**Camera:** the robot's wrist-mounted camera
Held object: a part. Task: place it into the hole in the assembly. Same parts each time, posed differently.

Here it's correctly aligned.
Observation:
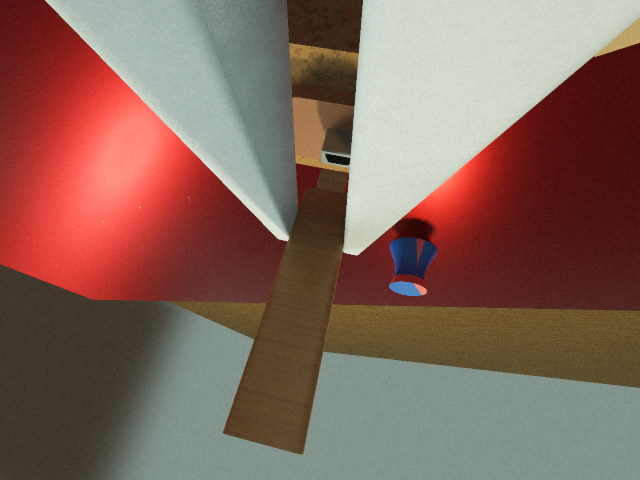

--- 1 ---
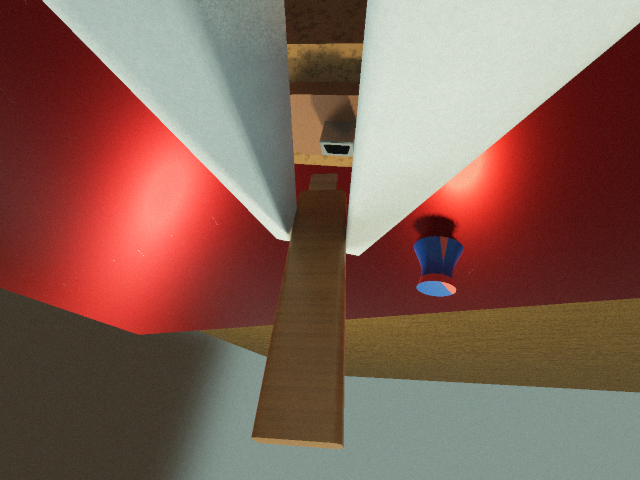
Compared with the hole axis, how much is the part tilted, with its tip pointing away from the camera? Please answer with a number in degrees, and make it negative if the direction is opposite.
8

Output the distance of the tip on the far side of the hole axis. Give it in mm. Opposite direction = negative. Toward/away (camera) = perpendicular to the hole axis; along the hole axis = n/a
2

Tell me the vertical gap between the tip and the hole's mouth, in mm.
12 mm

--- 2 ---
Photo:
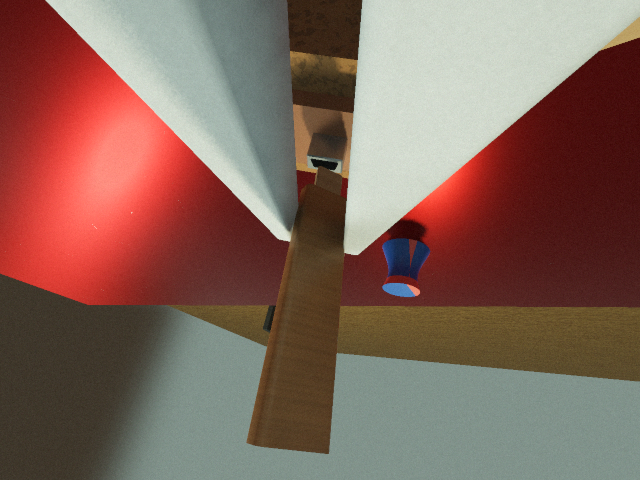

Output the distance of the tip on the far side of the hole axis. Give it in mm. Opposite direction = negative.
0

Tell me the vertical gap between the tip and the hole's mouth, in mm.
3 mm

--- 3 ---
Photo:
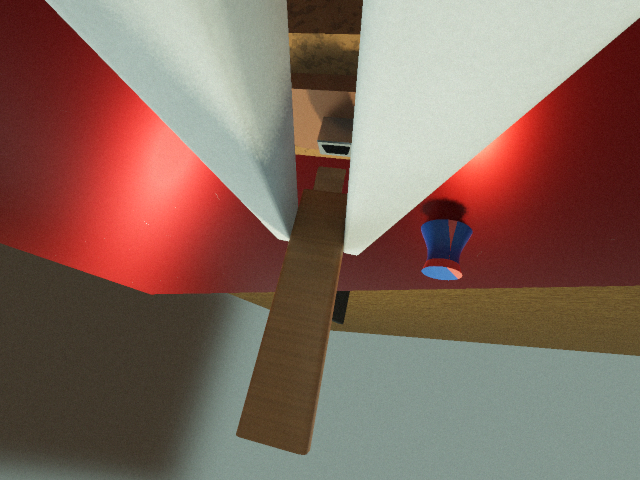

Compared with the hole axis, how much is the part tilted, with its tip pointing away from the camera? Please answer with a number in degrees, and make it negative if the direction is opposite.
-6

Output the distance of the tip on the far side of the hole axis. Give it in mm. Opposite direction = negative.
2

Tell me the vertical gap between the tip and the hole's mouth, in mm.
6 mm
